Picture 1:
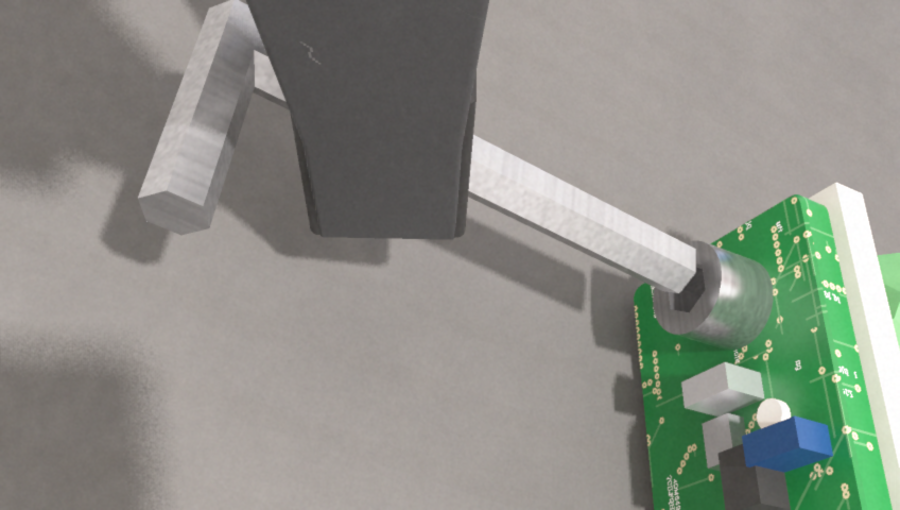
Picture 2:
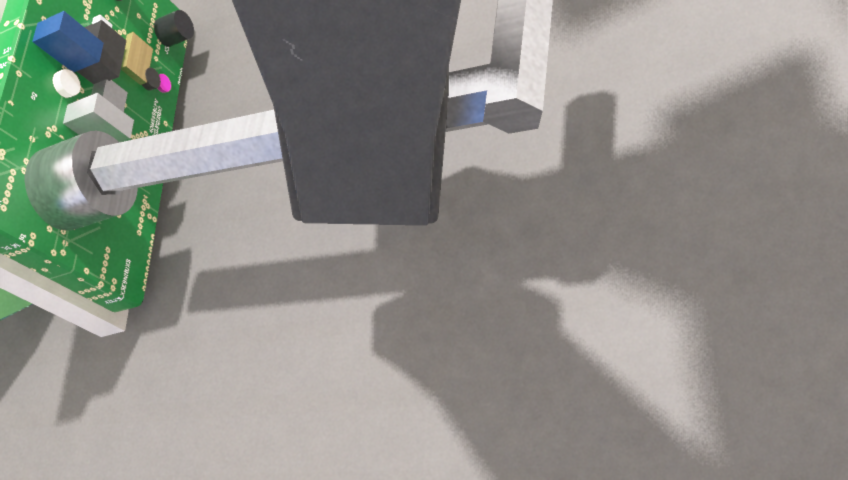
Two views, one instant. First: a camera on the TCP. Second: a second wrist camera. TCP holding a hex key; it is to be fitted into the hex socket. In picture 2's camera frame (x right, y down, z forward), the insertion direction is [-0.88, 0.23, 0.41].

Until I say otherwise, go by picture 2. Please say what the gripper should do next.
Tilt the hex key's rear end 6.0° toward the top of the picture and 5.5° away from the viewer, pivoting on its tip. Move the hex key 2.4 mm away from the viewer. Then slide it straight in.
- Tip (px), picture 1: (681, 271)
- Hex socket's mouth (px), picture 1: (685, 287)
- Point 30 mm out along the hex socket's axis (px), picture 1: (545, 239)
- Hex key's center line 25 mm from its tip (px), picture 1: (563, 212)
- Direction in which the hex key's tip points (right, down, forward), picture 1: [0.84, 0.38, 0.38]
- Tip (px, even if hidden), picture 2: (107, 169)
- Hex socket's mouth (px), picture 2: (105, 173)
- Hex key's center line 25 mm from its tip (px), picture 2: (210, 149)
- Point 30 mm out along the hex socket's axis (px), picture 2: (231, 128)
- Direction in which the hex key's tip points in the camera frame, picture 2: [-0.87, 0.10, 0.48]
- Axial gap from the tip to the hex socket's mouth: 2.8 mm
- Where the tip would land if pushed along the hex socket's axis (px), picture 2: (96, 173)
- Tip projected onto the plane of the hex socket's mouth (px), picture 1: (693, 275)

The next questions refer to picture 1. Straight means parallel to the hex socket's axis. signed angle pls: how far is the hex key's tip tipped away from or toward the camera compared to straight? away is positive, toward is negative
-5.2°

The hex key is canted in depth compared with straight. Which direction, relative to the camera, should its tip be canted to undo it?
Away from the camera
